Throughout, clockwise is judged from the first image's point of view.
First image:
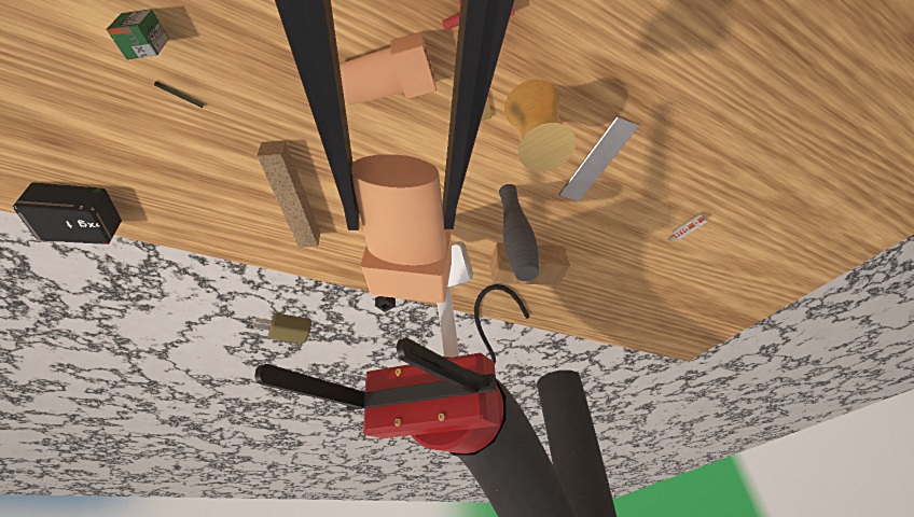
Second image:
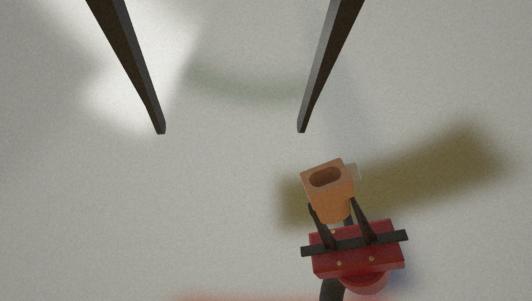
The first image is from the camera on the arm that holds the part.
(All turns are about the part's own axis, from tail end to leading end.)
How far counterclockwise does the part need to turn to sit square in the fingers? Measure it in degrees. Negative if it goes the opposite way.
13
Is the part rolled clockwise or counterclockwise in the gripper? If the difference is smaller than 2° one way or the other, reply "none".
Clockwise
